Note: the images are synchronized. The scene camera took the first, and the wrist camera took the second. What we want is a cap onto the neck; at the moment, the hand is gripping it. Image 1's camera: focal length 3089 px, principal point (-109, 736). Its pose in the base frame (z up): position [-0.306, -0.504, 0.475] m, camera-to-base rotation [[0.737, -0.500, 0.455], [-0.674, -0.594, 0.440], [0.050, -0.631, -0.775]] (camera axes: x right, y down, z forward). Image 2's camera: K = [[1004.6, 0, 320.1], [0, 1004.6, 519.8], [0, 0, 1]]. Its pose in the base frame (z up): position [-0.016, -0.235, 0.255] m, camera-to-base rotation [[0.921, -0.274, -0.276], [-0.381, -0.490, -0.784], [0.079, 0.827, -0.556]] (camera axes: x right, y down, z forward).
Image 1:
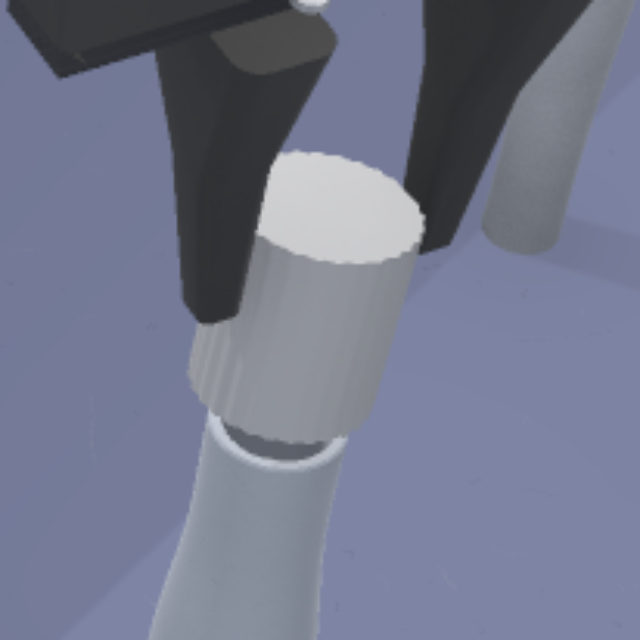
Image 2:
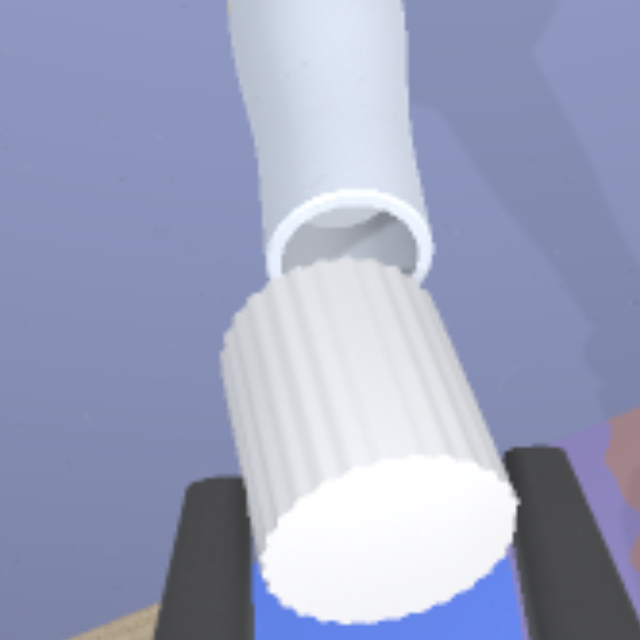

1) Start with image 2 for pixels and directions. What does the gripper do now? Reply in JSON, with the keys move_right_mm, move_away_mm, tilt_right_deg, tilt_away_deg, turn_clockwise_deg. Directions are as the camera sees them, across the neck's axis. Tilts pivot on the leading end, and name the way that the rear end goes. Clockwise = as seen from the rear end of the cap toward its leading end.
{"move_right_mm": 3.6, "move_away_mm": -3.2, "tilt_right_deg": -7, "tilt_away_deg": 5, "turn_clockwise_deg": 0}
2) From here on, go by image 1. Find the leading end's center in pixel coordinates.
(280, 385)
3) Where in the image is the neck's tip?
(278, 419)
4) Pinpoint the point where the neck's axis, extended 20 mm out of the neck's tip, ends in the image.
(299, 318)
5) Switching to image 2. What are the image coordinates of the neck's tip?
(349, 261)
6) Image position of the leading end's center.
(331, 351)
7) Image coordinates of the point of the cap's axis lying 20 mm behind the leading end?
(369, 474)
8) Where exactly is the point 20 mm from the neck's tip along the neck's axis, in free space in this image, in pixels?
(367, 384)
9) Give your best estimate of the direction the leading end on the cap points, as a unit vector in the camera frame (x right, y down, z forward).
[-0.19, -0.76, 0.62]
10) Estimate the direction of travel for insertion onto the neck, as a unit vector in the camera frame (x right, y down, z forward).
[-0.08, -0.83, 0.56]
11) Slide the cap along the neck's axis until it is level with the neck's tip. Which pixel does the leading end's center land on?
(323, 285)
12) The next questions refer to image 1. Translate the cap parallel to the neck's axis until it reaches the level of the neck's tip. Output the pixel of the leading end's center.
(269, 441)
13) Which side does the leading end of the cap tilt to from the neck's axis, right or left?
Left
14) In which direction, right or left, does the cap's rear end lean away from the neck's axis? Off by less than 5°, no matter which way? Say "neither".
neither
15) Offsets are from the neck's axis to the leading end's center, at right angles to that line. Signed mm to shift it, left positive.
-0.7 mm
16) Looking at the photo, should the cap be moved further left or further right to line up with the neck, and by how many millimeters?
Further right, 0.7 mm
